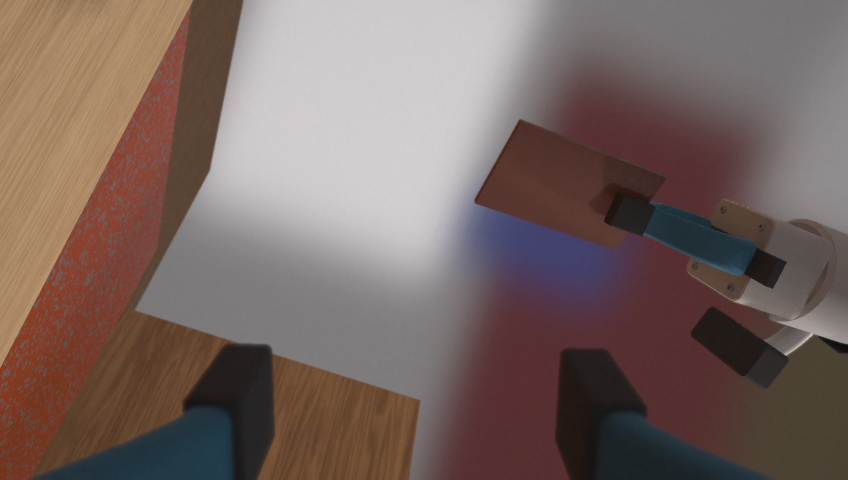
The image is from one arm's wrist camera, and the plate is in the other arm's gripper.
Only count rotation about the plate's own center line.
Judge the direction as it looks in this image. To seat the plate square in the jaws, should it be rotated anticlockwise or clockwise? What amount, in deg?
anticlockwise, 17°
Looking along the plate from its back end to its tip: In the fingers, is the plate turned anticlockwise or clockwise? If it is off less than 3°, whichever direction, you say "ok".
anticlockwise
